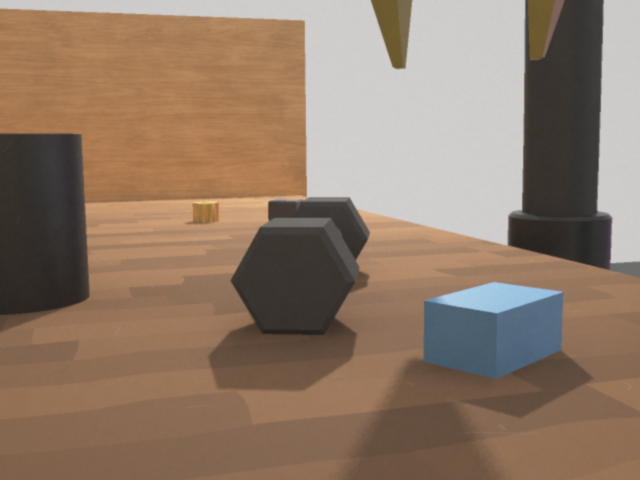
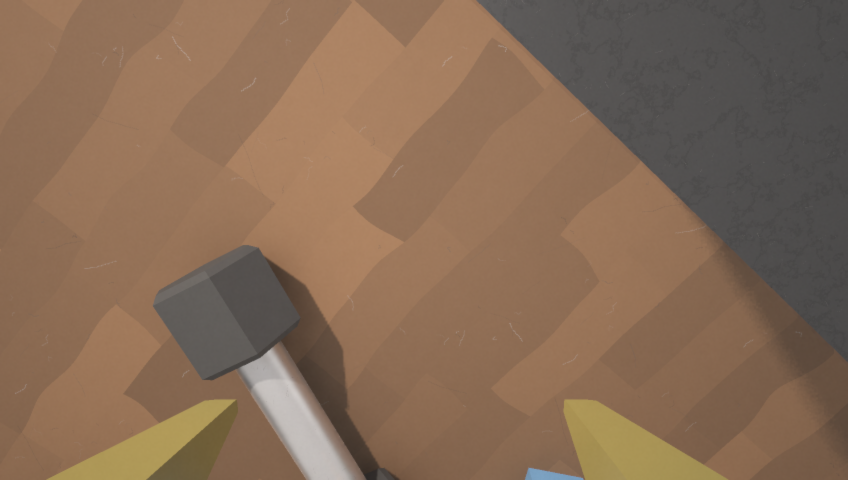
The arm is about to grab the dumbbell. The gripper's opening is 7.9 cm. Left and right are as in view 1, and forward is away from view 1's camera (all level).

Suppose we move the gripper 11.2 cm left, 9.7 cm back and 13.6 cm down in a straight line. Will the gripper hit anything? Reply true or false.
true
